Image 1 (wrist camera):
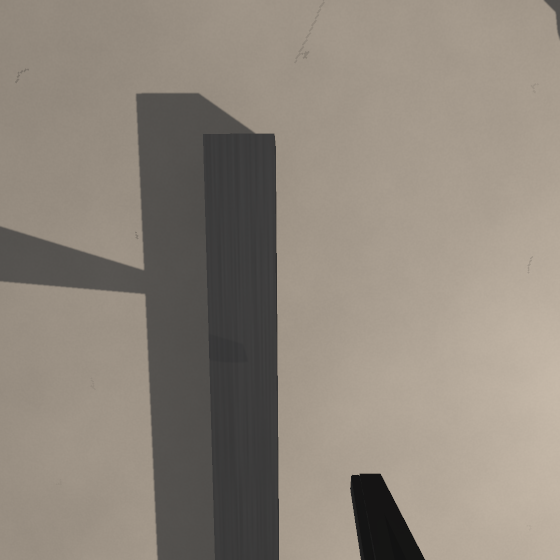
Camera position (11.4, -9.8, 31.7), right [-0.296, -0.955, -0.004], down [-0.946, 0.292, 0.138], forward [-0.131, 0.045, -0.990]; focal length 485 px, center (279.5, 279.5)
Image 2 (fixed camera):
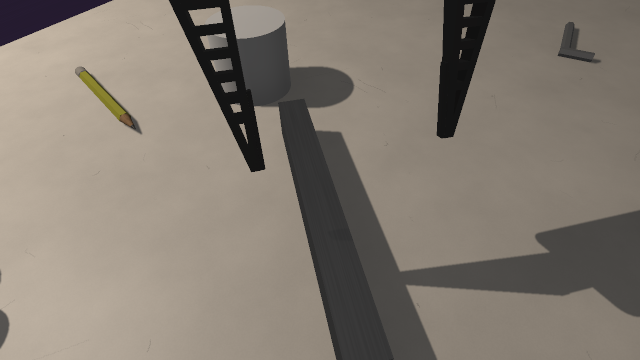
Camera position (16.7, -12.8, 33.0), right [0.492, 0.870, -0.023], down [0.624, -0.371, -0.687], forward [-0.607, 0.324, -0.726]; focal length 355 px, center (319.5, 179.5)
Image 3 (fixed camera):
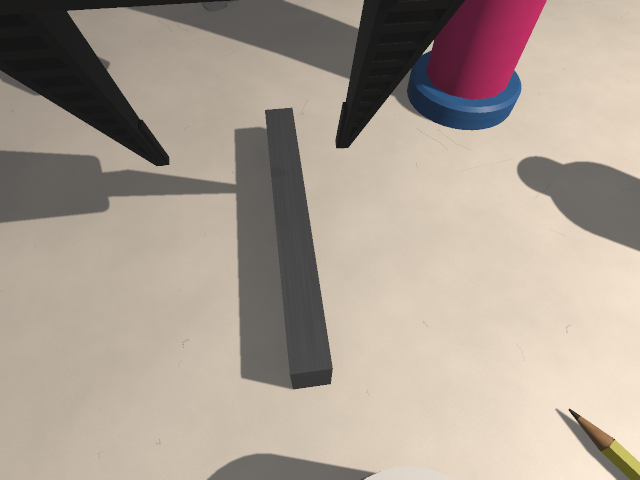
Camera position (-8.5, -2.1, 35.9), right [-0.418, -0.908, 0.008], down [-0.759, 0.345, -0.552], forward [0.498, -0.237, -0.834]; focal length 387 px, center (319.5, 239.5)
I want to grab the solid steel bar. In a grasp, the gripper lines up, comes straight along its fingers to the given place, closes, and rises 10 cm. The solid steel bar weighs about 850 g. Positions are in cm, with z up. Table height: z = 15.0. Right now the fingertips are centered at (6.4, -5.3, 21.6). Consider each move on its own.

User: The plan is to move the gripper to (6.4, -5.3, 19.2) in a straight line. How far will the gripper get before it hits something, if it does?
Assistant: All the way

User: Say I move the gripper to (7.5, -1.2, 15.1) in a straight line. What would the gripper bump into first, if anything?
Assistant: The solid steel bar

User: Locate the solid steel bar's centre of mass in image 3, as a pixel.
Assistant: (292, 225)
